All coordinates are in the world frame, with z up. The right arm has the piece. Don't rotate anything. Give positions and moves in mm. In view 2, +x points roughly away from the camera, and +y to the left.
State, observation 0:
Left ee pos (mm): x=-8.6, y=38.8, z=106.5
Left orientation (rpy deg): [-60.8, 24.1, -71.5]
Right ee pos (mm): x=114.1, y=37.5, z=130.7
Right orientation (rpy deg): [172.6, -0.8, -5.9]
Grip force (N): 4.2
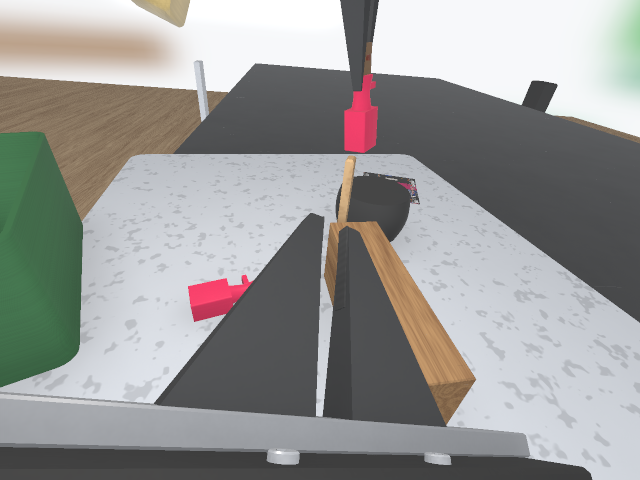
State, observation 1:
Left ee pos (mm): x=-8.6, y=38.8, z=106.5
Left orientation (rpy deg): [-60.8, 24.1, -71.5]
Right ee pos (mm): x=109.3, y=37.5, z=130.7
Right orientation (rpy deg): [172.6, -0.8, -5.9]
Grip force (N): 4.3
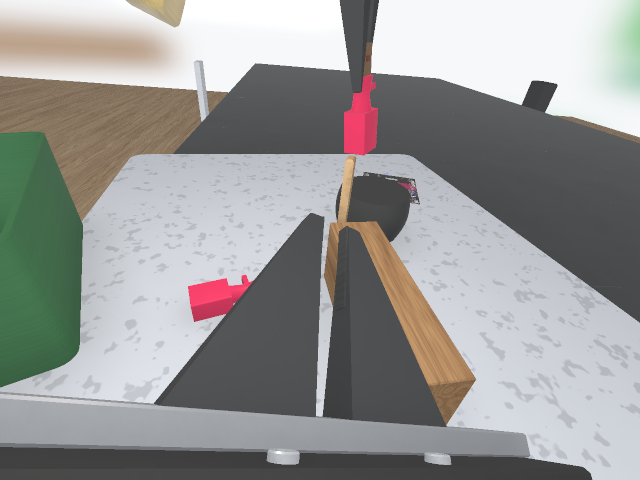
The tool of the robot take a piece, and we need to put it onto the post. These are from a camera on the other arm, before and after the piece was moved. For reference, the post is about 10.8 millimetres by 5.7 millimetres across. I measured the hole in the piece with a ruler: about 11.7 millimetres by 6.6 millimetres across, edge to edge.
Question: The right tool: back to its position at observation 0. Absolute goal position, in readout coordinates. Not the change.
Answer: x=114.1, y=37.5, z=130.7
